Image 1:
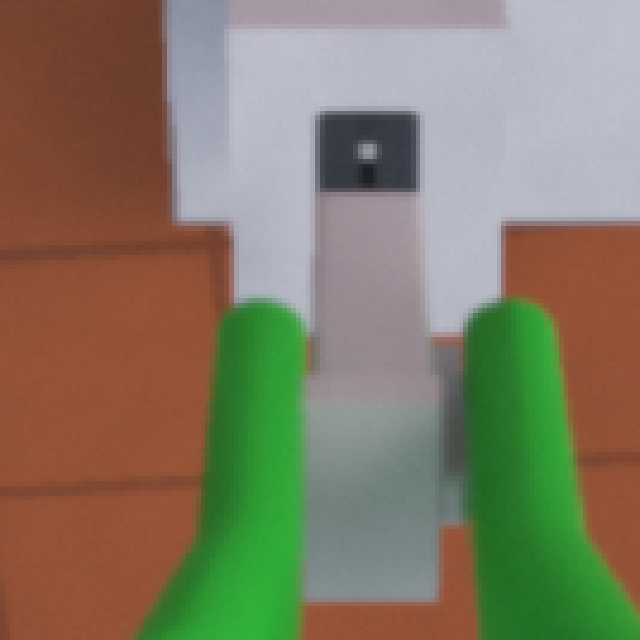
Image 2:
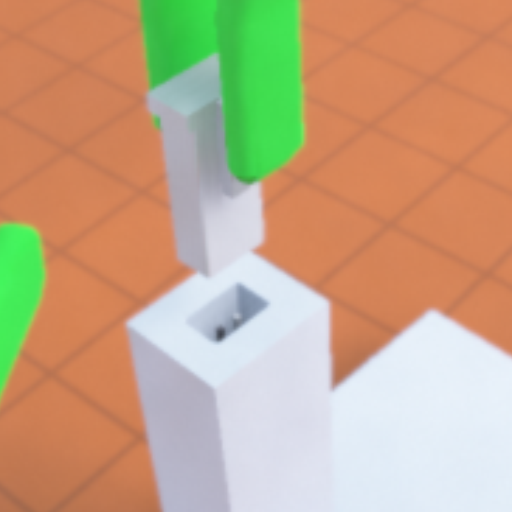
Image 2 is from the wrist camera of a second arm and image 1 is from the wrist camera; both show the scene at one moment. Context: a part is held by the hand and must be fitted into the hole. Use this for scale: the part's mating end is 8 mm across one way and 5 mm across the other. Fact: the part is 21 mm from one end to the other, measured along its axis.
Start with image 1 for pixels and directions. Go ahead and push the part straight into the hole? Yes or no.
Yes. It's lined up and straight, so slide it straight in.

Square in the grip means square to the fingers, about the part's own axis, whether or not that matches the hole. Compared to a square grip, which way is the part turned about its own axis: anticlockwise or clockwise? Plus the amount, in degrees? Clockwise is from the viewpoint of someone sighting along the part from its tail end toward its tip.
0.0 degrees

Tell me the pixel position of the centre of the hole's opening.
[367, 186]

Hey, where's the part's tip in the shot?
[368, 266]

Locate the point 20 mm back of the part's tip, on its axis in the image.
[371, 489]

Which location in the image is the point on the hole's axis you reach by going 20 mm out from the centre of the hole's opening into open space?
[370, 380]

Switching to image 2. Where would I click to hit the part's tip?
[221, 250]

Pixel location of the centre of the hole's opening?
[227, 312]

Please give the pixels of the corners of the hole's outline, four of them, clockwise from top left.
[182, 321], [237, 281], [272, 303], [216, 345]

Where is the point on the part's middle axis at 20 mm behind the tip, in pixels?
[205, 91]

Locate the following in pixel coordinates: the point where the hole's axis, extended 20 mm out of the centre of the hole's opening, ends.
[212, 167]

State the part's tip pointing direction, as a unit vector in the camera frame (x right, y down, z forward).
[0.00, 0.73, 0.68]

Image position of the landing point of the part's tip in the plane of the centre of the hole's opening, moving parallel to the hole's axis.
[227, 312]

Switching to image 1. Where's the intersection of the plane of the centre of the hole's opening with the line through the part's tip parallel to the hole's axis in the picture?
[367, 186]
